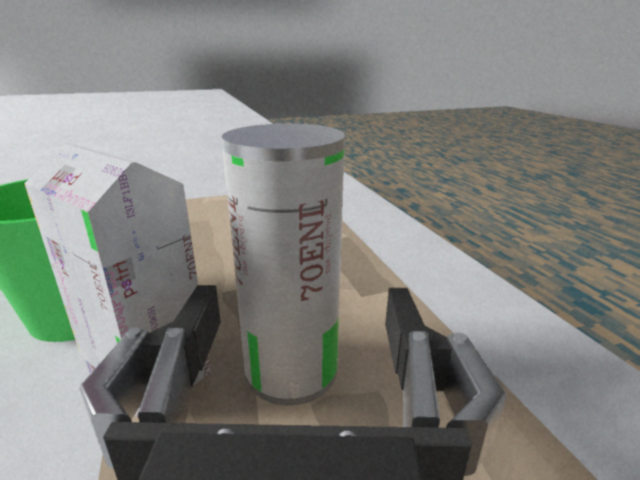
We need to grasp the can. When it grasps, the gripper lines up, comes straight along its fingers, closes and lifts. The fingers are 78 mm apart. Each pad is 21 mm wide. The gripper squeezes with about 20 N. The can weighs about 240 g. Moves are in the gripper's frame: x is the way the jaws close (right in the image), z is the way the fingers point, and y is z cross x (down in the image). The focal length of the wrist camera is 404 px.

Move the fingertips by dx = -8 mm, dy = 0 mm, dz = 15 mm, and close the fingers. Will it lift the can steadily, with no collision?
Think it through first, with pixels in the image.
Open fingertips: (209, 287) and (365, 289)
Their height above the table: 60 mm
Way in: clear.
The fingers overlap it by 19 mm from their tips.
Width at the pads: 50 mm
Once gripped, the pads press on it about 15° from head-on.
Weight: about 240 g
Center of mass: (288, 268)
The pads can hold that.
Answer: Yes.
